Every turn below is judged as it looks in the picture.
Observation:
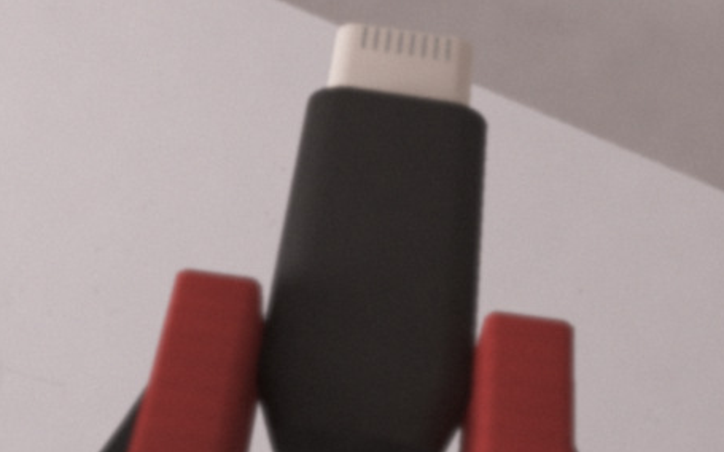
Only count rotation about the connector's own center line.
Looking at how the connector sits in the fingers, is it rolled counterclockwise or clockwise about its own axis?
clockwise
